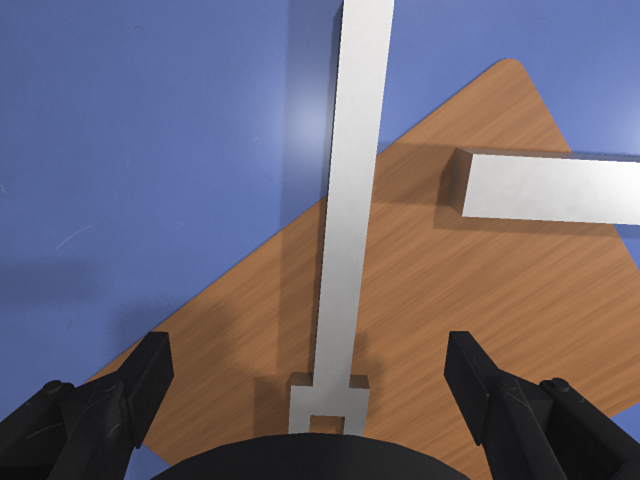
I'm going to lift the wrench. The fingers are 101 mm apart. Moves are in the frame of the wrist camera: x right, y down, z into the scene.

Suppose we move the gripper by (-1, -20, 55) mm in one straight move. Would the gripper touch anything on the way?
No
